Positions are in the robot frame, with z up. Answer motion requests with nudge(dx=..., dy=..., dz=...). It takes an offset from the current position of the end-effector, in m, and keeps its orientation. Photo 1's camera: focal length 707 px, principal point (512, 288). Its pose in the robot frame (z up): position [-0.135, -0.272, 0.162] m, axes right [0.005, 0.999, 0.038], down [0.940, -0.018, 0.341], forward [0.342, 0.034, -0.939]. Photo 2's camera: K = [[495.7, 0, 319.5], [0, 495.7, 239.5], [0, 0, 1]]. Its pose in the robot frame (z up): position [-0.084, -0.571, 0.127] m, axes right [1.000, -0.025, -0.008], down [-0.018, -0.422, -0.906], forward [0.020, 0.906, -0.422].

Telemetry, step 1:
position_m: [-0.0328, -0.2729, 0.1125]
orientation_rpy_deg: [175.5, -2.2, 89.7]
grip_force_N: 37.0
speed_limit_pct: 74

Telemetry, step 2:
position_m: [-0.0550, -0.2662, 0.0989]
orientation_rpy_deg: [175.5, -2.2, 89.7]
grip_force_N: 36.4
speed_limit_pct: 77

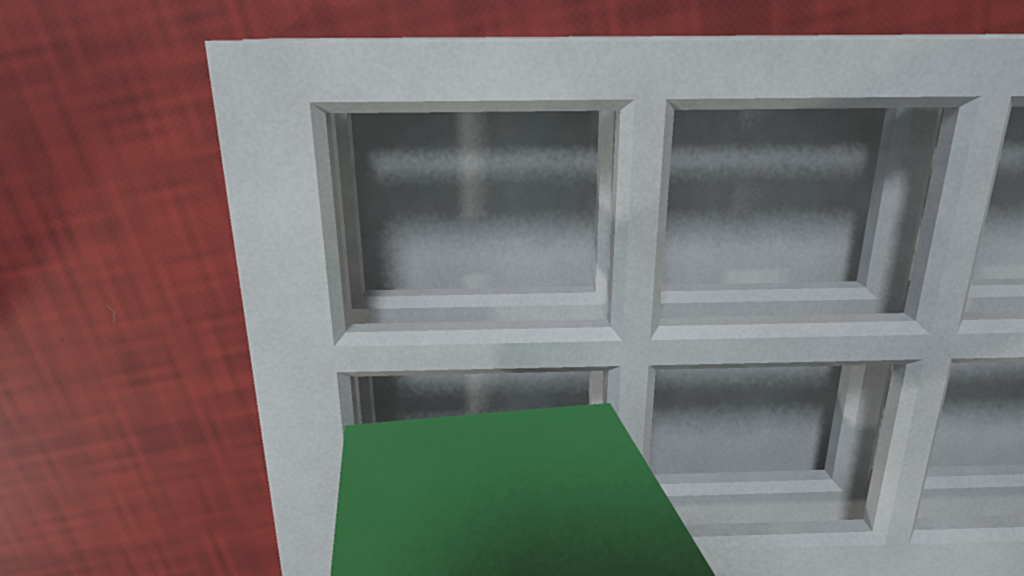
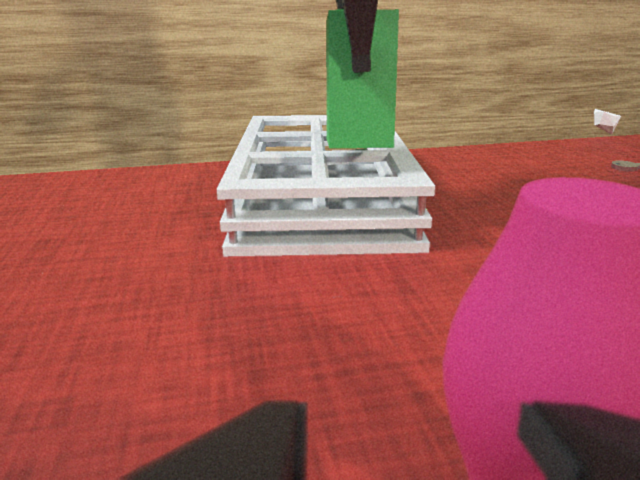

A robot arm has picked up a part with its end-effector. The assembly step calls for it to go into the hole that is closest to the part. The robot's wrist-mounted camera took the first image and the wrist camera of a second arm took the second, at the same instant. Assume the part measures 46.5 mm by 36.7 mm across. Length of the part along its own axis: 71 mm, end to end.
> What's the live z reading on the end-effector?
0.0989
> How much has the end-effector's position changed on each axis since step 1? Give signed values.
[-0.0222, 0.0067, -0.0136]
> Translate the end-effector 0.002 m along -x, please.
nudge(dx=-0.0020, dy=0.0000, dz=0.0000)
